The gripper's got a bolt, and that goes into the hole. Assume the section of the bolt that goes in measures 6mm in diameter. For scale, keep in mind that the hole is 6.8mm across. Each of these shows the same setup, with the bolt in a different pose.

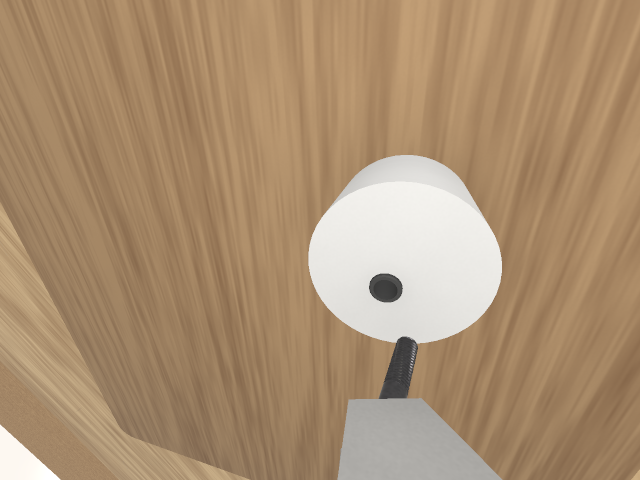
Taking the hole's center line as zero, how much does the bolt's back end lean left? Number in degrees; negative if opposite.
9
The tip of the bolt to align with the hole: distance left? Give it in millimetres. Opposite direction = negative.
7
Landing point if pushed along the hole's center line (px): (407, 331)
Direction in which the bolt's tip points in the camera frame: [0.43, -0.31, 0.85]

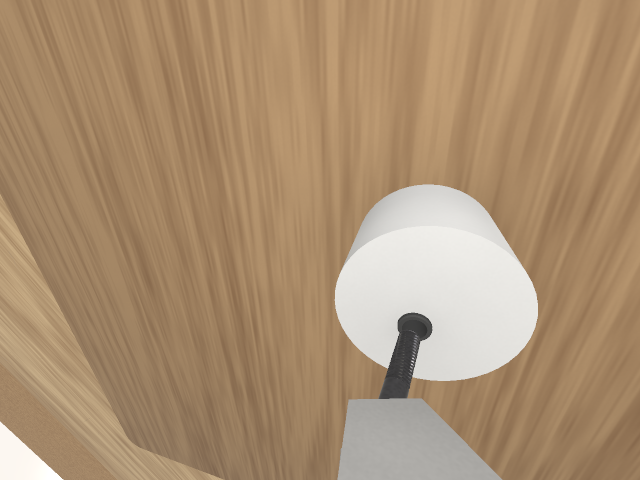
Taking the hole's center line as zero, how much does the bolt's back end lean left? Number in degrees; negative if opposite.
9
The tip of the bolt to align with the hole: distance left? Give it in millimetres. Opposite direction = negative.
-1
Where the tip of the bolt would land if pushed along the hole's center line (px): (409, 332)
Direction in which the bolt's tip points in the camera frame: [0.44, -0.39, 0.81]

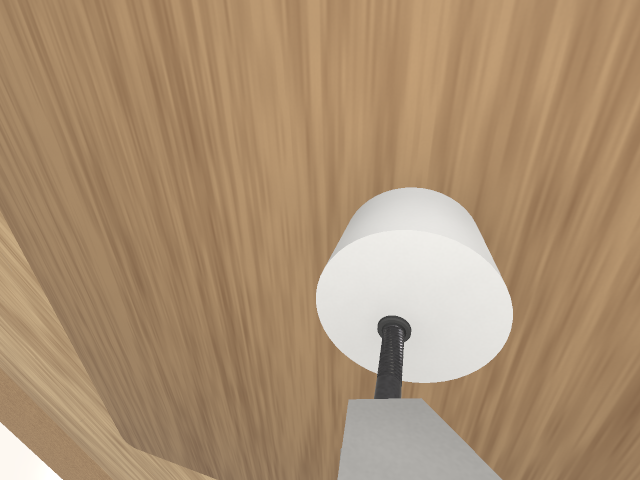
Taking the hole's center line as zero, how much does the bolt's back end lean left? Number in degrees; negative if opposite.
0
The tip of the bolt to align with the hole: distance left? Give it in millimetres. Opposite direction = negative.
0
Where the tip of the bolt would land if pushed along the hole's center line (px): (393, 331)
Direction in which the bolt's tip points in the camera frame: [0.29, -0.42, 0.86]

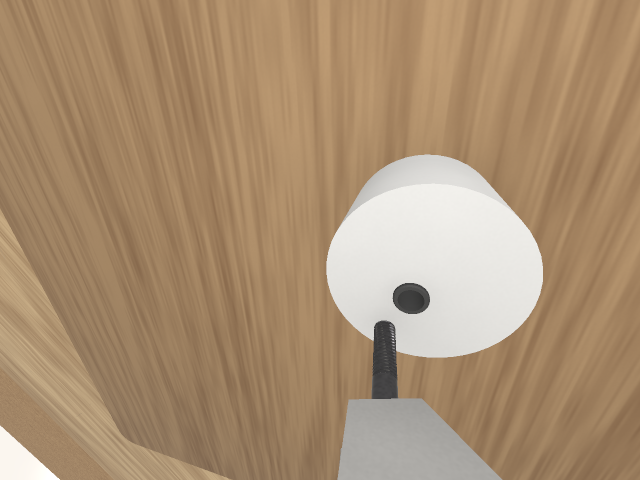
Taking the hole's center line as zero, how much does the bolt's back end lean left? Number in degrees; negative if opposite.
-5
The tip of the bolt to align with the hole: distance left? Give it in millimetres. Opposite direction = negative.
-6
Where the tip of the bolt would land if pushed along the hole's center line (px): (384, 326)
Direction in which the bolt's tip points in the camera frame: [0.20, -0.46, 0.87]

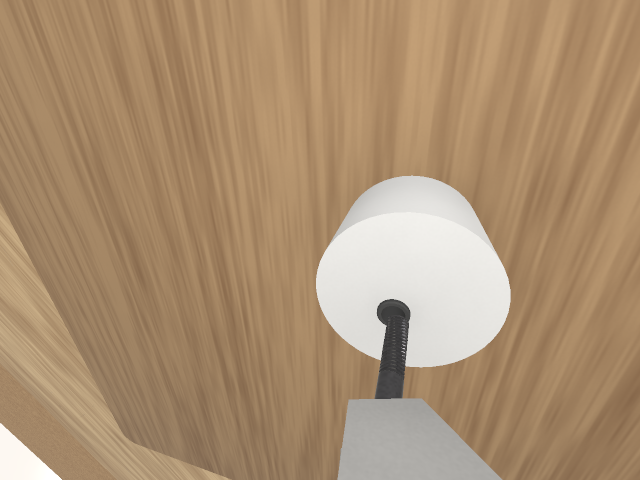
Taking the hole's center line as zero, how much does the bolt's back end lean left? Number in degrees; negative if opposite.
2
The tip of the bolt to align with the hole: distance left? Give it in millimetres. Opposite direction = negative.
2
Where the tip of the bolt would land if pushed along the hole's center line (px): (398, 314)
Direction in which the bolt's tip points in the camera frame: [0.31, -0.53, 0.79]

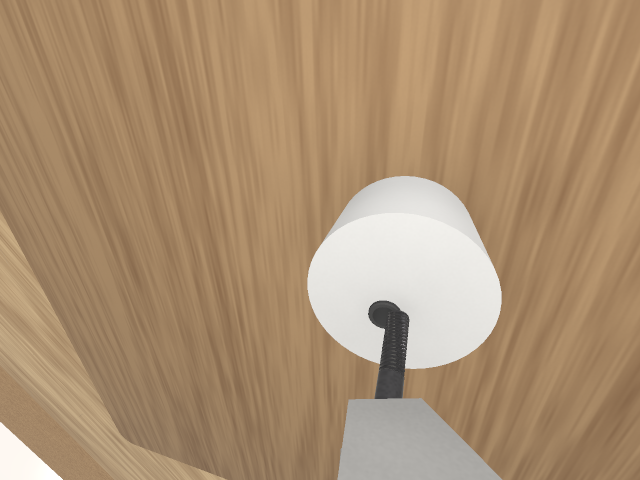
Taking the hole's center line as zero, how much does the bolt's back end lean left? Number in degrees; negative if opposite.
1
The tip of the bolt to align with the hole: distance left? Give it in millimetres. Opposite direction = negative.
4
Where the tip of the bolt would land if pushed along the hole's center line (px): (398, 311)
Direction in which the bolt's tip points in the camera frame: [0.30, -0.59, 0.75]

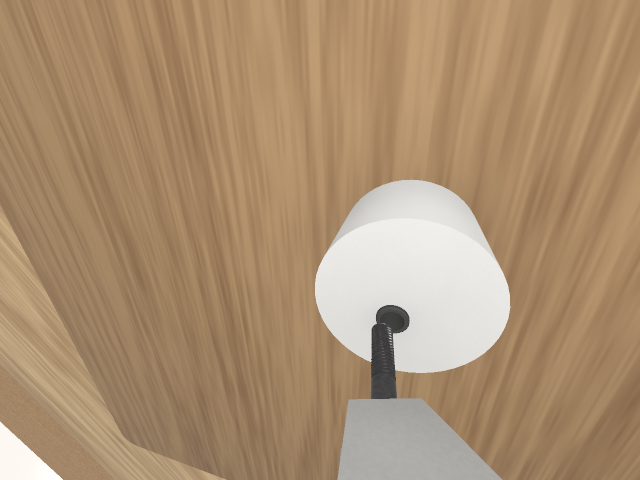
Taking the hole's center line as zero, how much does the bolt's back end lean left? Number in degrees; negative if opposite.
-7
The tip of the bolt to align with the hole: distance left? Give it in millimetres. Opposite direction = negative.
-3
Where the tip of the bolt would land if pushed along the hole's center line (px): (382, 326)
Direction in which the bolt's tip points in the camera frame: [0.17, -0.43, 0.89]

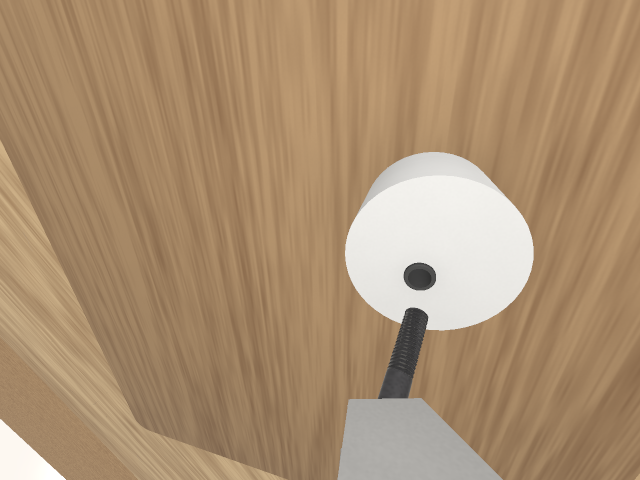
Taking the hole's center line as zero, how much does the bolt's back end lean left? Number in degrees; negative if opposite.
13
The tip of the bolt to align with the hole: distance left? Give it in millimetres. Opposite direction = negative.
-1
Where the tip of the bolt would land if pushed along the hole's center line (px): (416, 281)
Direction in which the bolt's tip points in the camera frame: [0.44, -0.64, 0.63]
